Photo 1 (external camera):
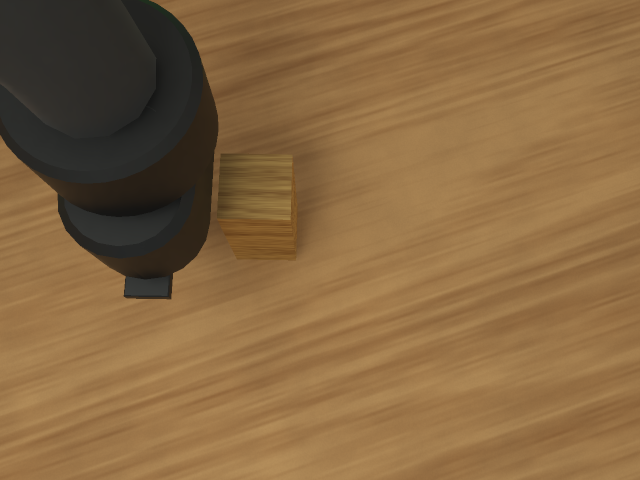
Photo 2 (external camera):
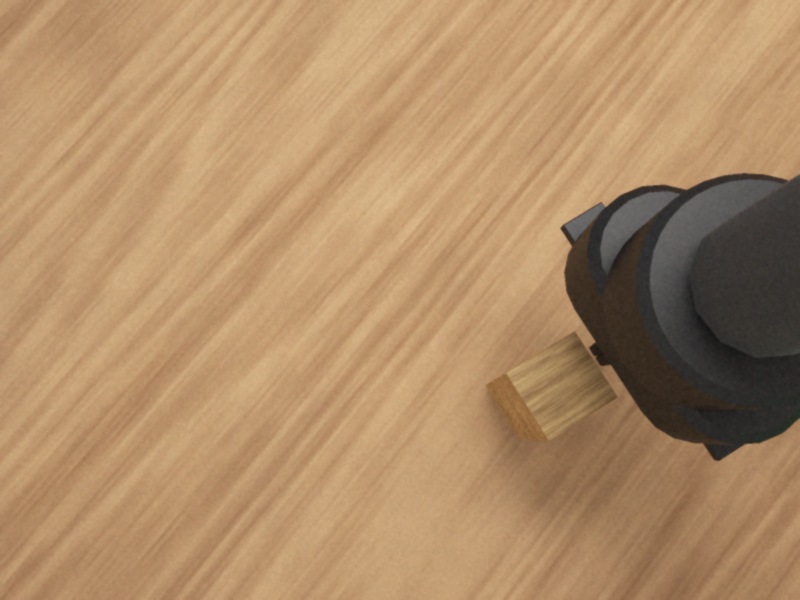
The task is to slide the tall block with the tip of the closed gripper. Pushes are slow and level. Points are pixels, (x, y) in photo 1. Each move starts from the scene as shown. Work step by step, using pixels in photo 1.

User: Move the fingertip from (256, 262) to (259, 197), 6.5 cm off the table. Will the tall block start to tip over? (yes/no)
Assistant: Center of mass: (262, 212)
The push is 6.5 cm up, and the edge of the base is 1.6 cm past the center of mass.
Tipping takes table friction over about 0.2, and most tables have more.
Answer: yes

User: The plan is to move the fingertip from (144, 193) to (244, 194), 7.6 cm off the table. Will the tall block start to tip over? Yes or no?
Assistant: Center of mass: (262, 212)
The push is 7.6 cm up, and the edge of the base is 1.7 cm past the center of mass.
Tipping takes table friction over about 0.2, and most tables have more.
Answer: Yes
